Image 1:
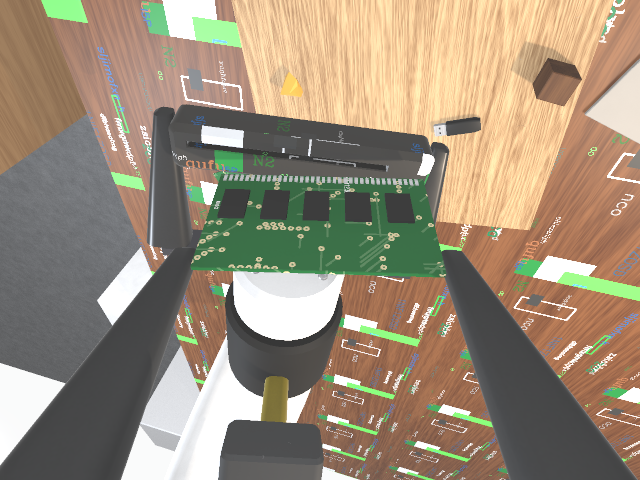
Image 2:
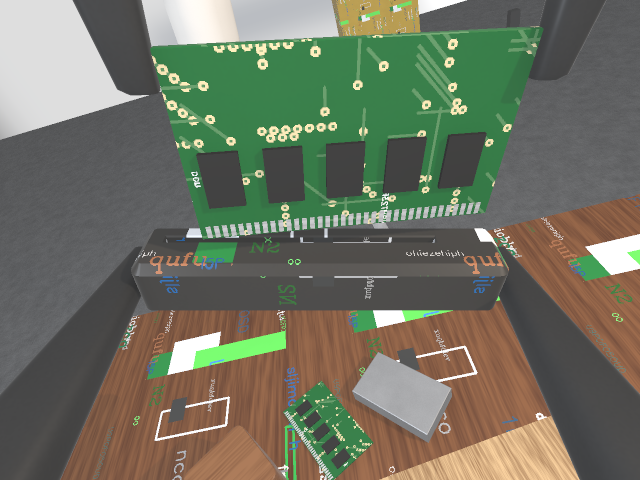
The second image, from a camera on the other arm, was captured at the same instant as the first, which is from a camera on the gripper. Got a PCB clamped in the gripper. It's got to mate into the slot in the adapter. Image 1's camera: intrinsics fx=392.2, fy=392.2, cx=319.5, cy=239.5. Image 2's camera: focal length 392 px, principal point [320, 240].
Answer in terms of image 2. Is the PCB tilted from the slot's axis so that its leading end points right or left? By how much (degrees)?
Right, 1 degree
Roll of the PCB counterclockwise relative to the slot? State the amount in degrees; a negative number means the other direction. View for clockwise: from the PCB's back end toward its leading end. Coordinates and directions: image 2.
7
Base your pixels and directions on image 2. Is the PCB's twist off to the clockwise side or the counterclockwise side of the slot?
counterclockwise
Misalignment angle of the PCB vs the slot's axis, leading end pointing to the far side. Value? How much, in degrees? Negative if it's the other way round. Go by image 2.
1
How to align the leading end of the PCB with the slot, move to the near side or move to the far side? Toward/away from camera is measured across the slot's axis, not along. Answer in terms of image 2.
Far side
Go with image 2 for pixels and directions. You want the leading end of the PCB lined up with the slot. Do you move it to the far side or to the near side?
Far side
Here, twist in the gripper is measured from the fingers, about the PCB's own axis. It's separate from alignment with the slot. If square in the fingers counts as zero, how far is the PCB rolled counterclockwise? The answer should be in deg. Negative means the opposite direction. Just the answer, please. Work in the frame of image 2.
0
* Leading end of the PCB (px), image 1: [321, 177]
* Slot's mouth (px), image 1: [289, 156]
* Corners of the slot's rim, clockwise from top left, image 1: [189, 142], [385, 166], [383, 170], [190, 147]
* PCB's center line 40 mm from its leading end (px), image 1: [318, 259]
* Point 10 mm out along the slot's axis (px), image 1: [287, 172]
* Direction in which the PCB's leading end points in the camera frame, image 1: [0.03, -0.72, 0.69]
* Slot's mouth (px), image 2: [300, 239]
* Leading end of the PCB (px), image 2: [347, 224]
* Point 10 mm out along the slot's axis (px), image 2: [298, 209]
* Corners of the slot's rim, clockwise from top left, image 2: [170, 236], [430, 236], [432, 241], [167, 241]
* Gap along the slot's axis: 7.2 mm
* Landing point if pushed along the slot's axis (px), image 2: [346, 245]
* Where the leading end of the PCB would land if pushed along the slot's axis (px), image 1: [322, 166]
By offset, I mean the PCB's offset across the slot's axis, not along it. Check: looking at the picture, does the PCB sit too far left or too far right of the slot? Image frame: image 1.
Too far right
